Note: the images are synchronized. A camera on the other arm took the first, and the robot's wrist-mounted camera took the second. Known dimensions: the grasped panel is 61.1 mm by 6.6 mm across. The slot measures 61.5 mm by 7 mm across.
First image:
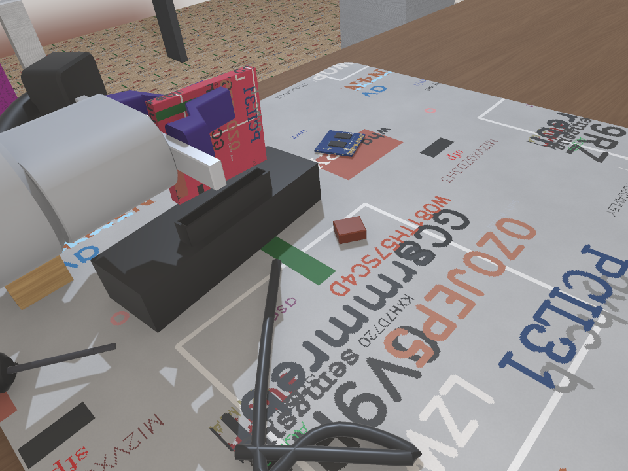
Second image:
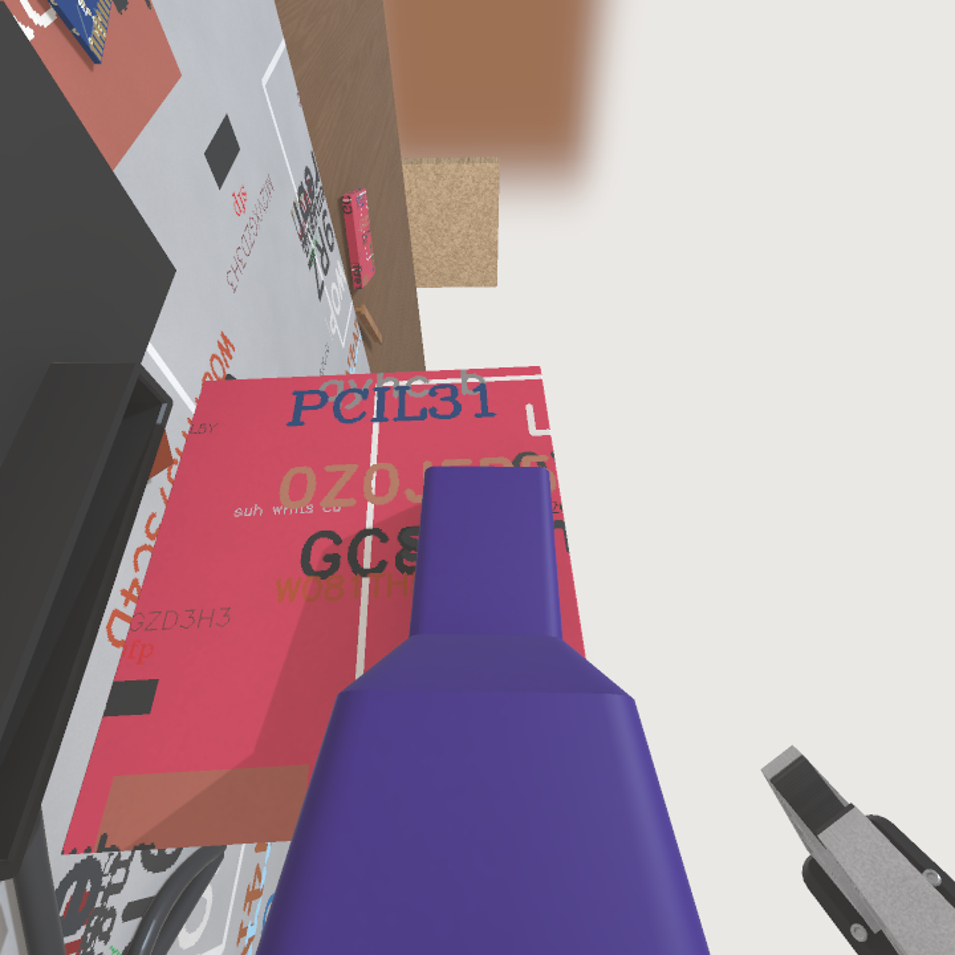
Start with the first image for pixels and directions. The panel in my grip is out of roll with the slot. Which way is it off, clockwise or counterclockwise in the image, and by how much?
Clockwise, by 4°.
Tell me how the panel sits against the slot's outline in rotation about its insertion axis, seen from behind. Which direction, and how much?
Clockwise, 4 degrees
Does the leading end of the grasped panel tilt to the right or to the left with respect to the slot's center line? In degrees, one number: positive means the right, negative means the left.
-3
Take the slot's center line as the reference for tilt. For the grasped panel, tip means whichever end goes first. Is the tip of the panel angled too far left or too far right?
Too far left
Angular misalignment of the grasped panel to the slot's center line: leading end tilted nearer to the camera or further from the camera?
nearer
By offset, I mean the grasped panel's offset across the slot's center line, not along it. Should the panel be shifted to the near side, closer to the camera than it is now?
Yes
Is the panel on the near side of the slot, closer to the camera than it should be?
No
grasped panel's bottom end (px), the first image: (222, 179)
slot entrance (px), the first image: (224, 194)
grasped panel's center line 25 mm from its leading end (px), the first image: (214, 137)
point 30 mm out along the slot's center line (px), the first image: (212, 147)
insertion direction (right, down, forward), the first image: [0.08, 0.77, 0.64]
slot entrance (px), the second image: (86, 579)
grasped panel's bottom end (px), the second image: (162, 570)
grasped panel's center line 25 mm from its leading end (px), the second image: (350, 560)
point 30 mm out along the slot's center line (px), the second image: (312, 578)
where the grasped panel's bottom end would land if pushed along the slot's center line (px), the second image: (89, 570)
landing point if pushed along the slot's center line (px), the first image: (225, 193)
